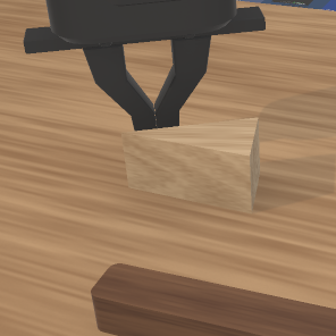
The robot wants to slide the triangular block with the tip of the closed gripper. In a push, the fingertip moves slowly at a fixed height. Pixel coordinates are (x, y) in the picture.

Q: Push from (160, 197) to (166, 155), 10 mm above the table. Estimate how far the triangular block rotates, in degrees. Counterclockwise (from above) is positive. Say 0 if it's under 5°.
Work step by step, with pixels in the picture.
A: In the picture, it goes mostly up.
The center of mass is at (211, 163). Projected to the push's height, it's at (211, 170).
The push's line passes left of the center of mass.
Pushing up, left of the center of mass, turns it clockwise.
Answer: -45
